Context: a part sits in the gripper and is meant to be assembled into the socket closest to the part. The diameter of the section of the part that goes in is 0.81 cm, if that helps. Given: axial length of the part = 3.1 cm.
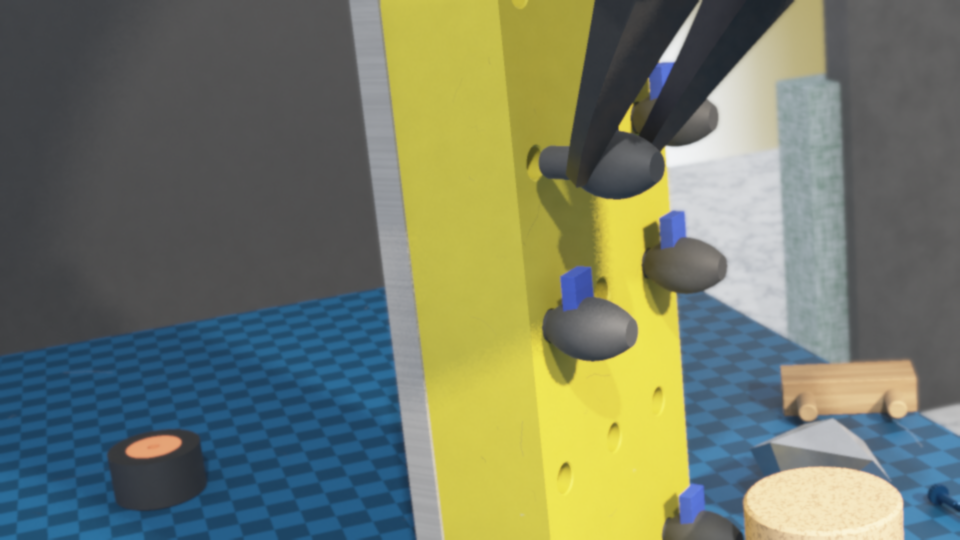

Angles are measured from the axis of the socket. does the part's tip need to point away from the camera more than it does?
no
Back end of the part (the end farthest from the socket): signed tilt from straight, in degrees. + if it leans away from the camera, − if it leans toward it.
-5°
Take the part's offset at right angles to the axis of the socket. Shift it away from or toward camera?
Away
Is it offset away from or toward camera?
Toward
